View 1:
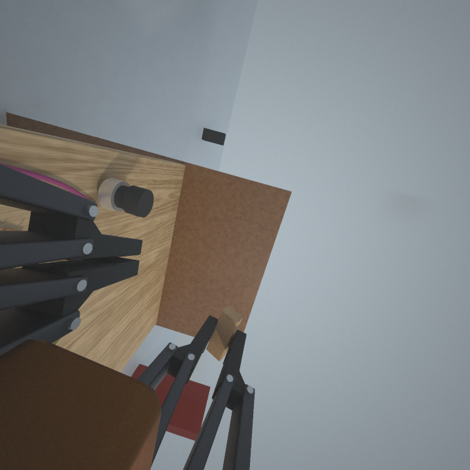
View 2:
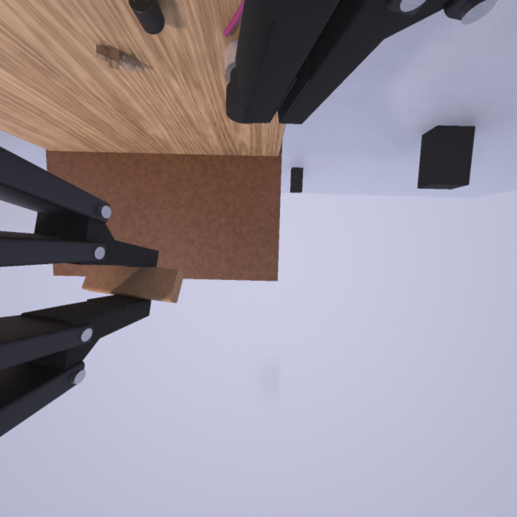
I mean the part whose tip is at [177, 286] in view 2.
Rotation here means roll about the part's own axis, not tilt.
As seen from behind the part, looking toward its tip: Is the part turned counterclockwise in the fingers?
Yes
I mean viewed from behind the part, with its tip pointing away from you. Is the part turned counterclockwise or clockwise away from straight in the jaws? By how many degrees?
Counterclockwise, 17°
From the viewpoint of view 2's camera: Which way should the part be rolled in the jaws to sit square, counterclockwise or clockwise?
Counterclockwise
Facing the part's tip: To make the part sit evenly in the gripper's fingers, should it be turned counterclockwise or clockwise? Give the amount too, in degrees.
Counterclockwise, 17°
